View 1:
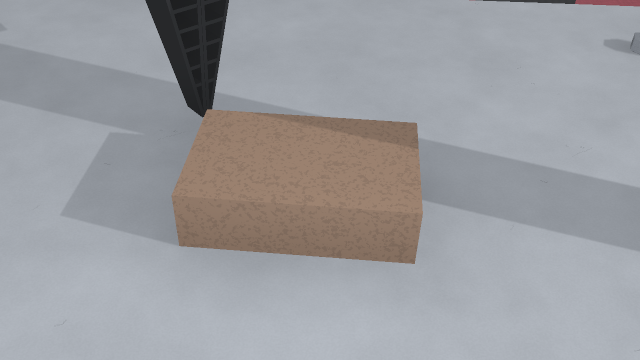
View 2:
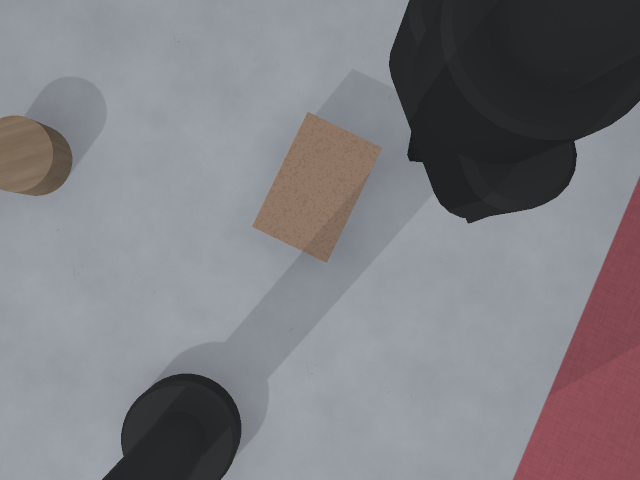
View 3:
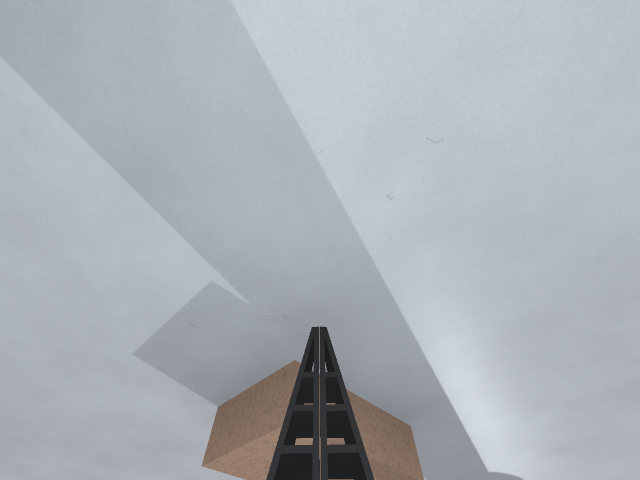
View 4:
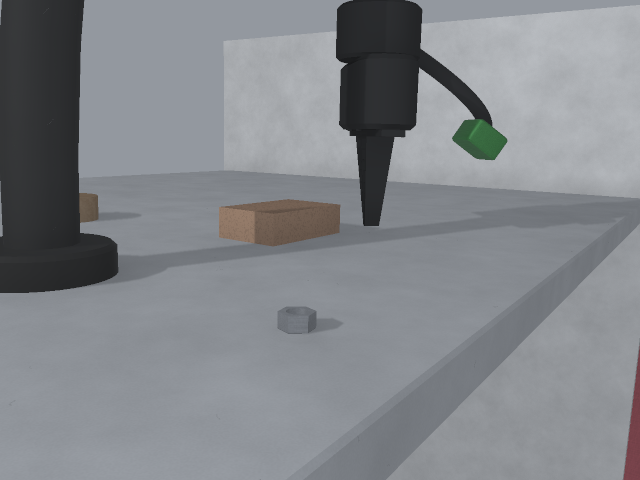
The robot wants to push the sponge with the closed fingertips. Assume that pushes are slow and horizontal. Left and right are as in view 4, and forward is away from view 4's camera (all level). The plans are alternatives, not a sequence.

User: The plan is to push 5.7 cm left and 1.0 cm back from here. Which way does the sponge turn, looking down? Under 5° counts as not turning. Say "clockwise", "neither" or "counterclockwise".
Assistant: counterclockwise

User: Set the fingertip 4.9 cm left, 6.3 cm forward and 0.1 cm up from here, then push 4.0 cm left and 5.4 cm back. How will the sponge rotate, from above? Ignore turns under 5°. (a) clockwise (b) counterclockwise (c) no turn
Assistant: b

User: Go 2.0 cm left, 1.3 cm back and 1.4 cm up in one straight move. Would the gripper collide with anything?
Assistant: No
